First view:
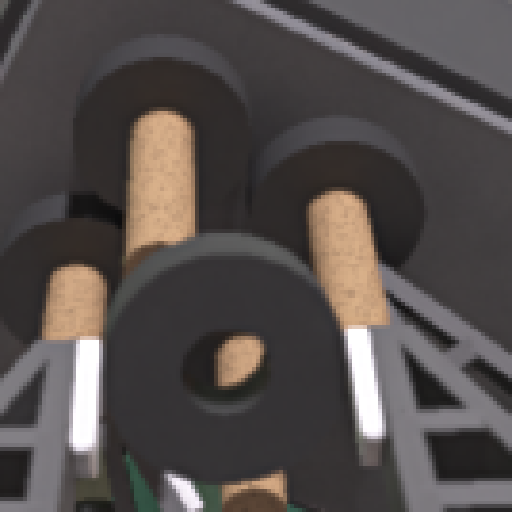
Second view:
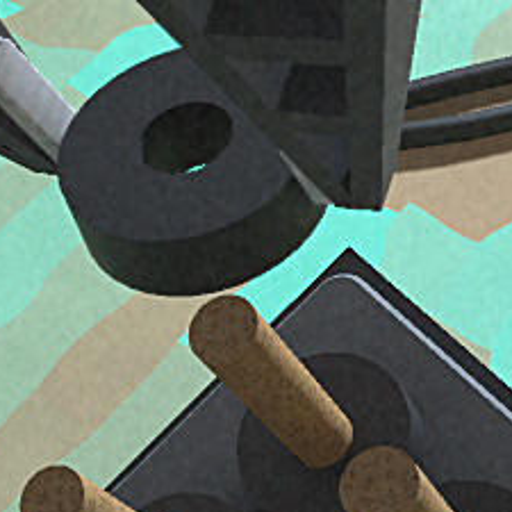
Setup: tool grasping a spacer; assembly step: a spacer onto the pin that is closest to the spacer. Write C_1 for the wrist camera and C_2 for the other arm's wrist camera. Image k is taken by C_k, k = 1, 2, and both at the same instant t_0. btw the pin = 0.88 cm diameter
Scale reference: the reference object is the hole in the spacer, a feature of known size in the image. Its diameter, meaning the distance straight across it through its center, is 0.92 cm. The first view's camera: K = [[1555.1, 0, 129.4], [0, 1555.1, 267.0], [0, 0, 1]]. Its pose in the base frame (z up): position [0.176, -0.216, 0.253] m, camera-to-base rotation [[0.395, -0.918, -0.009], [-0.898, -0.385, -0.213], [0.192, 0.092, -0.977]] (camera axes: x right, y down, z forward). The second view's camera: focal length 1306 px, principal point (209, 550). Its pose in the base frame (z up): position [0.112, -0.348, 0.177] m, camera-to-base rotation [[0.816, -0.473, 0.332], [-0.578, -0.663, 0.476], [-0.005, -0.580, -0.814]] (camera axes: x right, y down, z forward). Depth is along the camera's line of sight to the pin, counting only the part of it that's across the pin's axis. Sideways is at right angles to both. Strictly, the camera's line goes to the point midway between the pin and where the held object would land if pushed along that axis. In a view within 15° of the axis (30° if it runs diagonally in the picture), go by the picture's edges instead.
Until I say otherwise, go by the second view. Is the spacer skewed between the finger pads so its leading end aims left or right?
Left

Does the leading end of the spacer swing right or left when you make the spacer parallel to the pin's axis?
Right

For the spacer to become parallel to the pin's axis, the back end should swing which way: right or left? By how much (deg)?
Left, 14°

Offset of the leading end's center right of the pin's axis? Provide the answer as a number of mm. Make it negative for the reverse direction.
7.6

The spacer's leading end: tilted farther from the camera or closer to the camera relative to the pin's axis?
Closer

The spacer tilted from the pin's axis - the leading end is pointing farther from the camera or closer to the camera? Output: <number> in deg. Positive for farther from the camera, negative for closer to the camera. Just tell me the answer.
-5
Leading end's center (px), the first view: (219, 345)
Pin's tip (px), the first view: (160, 272)
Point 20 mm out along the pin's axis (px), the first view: (159, 367)
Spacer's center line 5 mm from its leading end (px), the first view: (223, 362)
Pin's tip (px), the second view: (222, 329)
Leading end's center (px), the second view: (206, 198)
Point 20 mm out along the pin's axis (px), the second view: (146, 245)
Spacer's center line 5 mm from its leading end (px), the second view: (193, 160)
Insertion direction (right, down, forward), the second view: [0.40, 0.28, 0.87]
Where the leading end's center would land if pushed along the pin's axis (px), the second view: (287, 301)
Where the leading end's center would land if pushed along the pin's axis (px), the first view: (214, 237)

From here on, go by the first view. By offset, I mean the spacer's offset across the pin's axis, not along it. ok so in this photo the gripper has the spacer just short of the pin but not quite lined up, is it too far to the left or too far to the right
too far to the right

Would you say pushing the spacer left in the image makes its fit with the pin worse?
No
